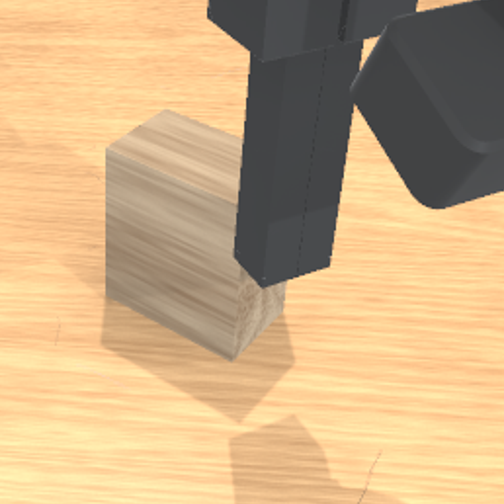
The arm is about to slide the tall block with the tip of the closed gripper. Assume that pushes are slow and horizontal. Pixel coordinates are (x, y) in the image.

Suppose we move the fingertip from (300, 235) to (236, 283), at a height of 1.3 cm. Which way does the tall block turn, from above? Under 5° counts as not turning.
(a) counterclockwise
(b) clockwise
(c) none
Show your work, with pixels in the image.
In the image, it goes mostly left.
The center of mass is at (197, 232). Projected to the push's height, it's at (195, 275).
The push's line passes below the center of mass.
Pushing left, below the center of mass, turns it clockwise.
Answer: b
